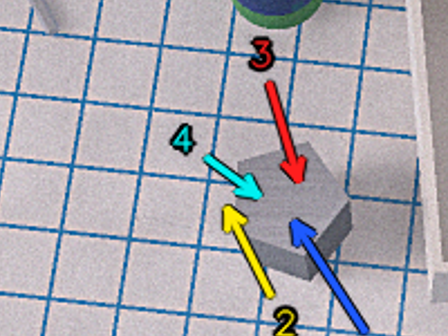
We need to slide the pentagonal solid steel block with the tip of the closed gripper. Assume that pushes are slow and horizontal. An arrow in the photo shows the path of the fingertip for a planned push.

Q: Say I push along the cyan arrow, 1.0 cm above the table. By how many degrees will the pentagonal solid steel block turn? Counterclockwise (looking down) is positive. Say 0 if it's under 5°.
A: 0
